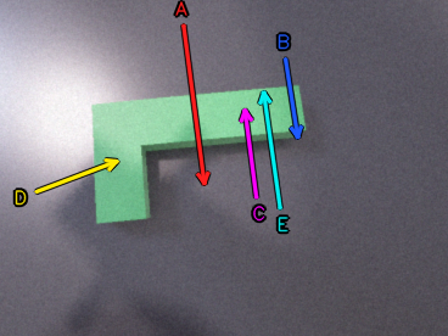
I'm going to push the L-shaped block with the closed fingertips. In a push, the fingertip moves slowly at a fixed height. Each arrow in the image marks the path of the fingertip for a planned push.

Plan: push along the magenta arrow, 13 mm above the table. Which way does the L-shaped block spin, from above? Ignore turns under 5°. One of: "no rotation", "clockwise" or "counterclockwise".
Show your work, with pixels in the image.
The push goes from (256, 197) to (245, 110).
In the image, it goes mostly up.
The center of mass is at (179, 137).
The push's line passes right of the center of mass.
Pushing up, right of the center of mass, turns it counterclockwise.
Answer: counterclockwise
